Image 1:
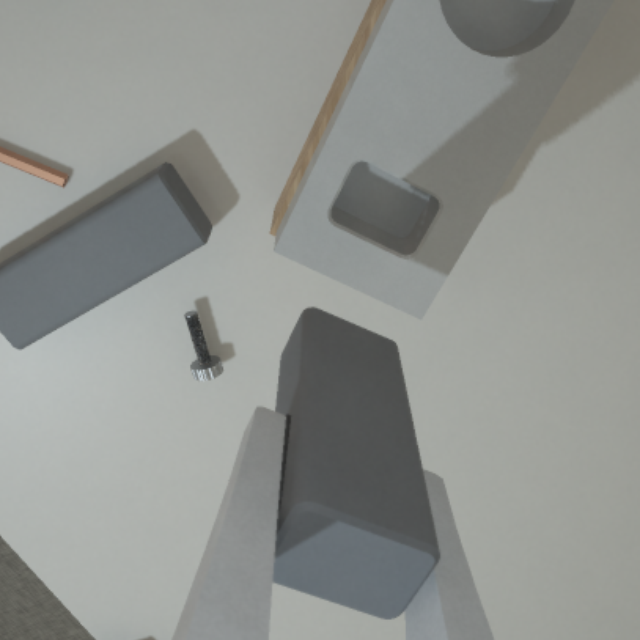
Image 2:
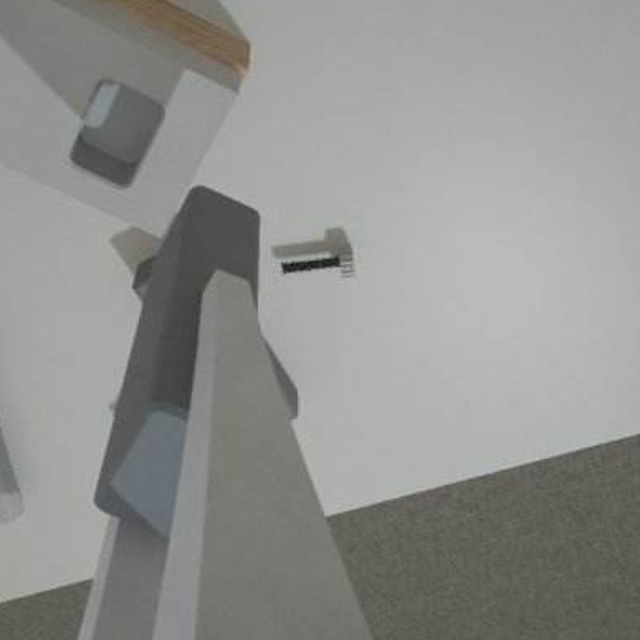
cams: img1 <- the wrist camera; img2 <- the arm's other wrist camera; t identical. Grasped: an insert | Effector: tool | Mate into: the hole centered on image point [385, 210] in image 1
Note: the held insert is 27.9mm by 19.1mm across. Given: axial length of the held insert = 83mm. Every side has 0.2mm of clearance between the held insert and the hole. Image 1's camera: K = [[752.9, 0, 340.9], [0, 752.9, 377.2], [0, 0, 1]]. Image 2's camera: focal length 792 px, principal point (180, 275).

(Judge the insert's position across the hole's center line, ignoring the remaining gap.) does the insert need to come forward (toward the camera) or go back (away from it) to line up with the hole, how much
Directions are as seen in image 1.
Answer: forward, 25.9 mm

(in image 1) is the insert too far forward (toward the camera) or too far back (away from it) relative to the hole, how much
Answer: too far back, 25.9 mm

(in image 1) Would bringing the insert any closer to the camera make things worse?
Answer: No

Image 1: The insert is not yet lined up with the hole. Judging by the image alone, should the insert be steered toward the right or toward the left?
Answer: Toward the right

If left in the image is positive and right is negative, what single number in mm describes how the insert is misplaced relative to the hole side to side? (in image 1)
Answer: +18.1 mm
